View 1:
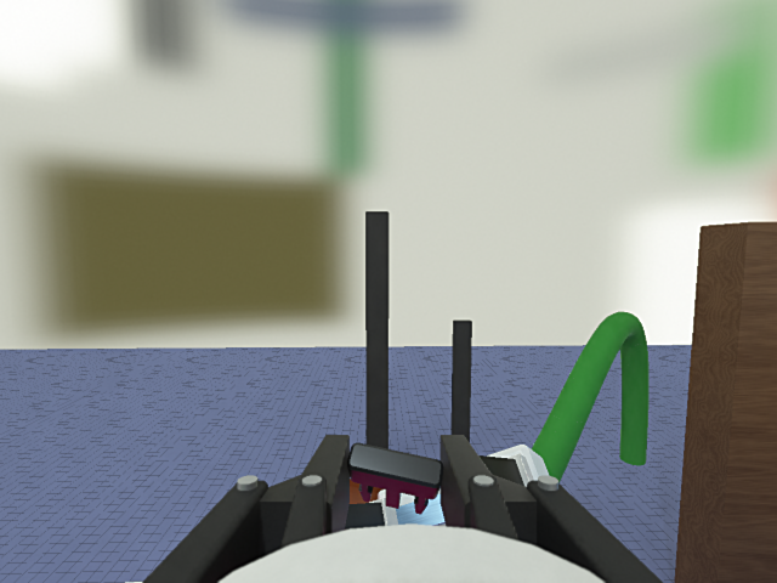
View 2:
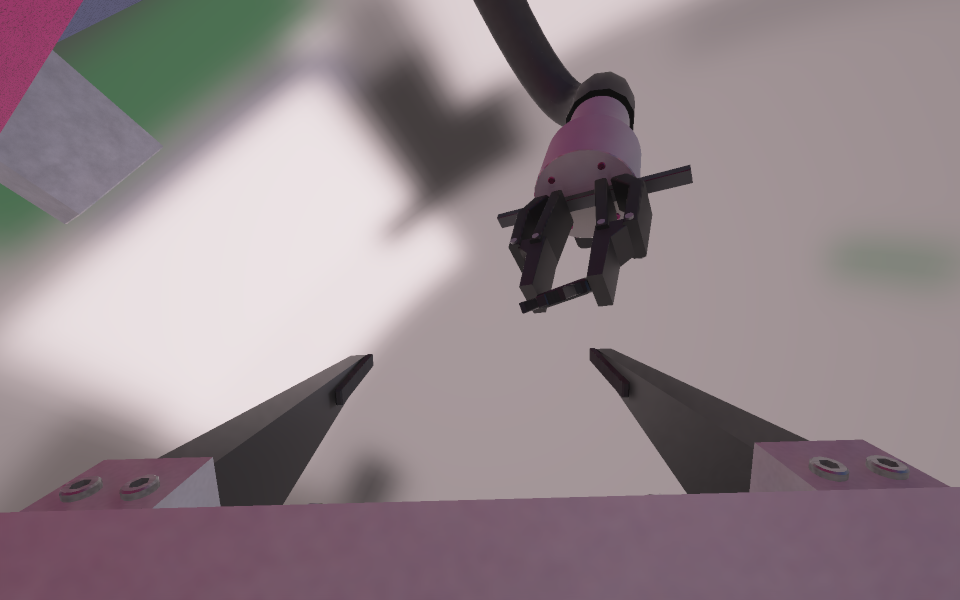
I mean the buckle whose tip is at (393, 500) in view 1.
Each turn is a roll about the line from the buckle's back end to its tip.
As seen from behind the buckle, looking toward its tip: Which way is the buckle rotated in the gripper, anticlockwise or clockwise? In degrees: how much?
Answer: Clockwise, 11.9°

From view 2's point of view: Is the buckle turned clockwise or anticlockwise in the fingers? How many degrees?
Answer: Anticlockwise, 11.9°

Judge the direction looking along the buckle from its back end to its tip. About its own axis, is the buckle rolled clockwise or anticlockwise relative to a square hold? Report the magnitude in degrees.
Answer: Clockwise, 11.9°

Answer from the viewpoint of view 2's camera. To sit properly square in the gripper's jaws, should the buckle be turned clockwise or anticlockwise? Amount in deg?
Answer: Clockwise, 11.9°
